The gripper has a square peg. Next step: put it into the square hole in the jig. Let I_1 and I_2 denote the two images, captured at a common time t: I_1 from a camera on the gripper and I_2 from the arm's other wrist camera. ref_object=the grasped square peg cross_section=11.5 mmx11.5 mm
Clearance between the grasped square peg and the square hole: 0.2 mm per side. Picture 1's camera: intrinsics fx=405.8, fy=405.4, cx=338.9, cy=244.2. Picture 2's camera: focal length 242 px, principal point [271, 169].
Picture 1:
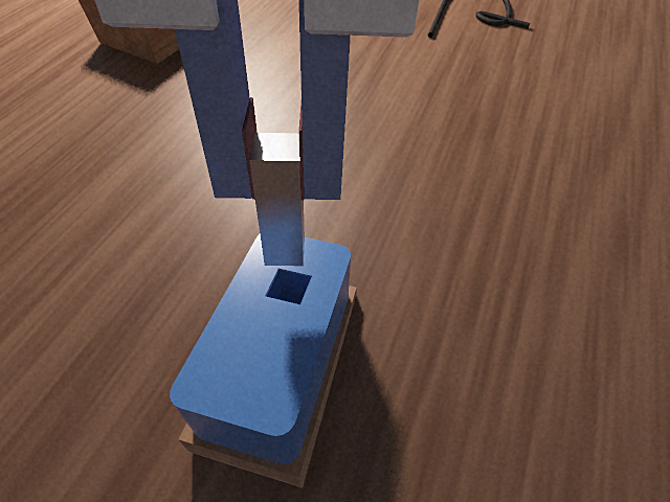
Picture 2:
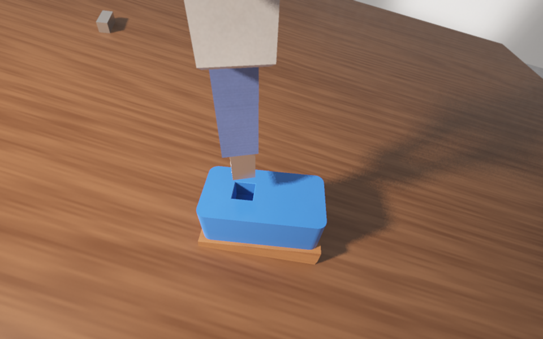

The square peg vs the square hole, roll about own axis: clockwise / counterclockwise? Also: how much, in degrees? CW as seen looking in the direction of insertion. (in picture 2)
Counterclockwise, 17 degrees
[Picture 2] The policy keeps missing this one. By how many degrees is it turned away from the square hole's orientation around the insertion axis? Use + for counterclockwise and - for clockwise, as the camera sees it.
17°
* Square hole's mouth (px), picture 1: [289, 286]
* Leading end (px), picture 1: [285, 251]
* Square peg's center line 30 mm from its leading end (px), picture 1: [278, 172]
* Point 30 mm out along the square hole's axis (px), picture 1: [281, 222]
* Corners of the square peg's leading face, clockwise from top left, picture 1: [268, 237], [304, 238], [303, 265], [264, 265]
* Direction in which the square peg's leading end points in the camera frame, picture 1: [-0.04, 0.68, 0.73]
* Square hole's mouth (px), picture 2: [243, 190]
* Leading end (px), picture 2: [242, 170]
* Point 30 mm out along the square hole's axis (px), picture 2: [241, 153]
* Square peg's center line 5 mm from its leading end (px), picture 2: [242, 163]
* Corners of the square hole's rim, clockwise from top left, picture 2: [235, 181], [255, 183], [252, 200], [231, 198]
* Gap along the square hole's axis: 18 mm
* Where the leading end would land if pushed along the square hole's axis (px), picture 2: [243, 190]
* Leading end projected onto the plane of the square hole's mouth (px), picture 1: [289, 286]
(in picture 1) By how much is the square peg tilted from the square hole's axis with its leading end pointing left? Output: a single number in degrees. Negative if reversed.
1
